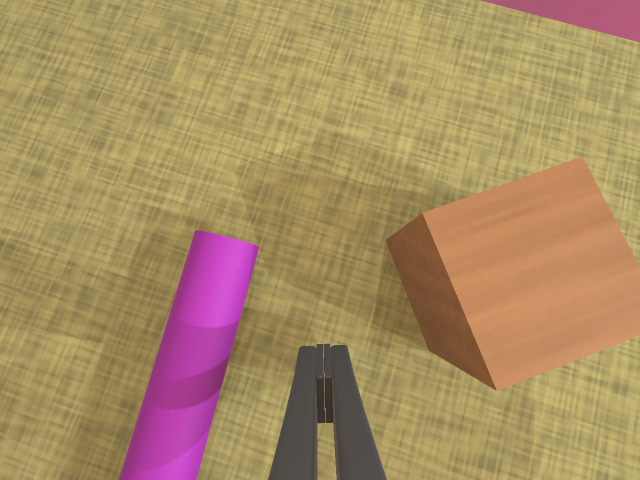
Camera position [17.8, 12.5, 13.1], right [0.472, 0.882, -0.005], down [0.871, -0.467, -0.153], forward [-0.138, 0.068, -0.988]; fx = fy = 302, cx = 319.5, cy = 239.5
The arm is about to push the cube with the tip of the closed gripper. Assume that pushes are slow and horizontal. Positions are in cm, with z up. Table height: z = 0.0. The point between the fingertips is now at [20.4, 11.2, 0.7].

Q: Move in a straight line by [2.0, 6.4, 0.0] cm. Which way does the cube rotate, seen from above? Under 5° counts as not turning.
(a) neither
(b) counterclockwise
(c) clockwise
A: b

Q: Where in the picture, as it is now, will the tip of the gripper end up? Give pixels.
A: [489, 329]
